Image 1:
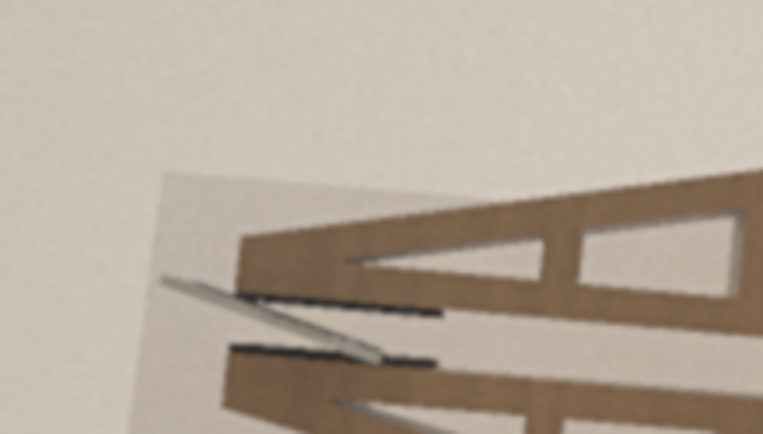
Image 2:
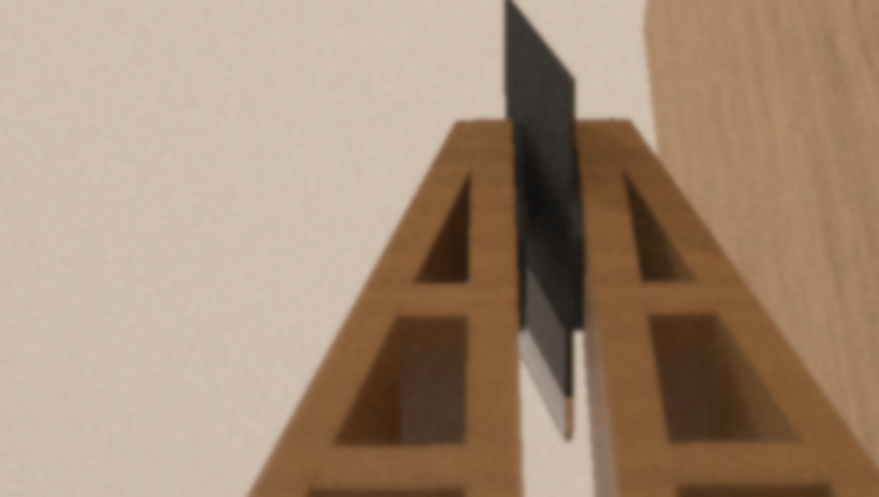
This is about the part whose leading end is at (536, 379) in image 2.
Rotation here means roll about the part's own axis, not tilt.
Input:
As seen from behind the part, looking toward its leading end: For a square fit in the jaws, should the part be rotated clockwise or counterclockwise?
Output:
Clockwise
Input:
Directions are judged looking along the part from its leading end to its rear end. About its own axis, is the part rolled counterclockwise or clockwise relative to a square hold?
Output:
Clockwise
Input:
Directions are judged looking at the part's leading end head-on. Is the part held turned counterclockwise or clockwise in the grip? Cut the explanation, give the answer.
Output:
Clockwise
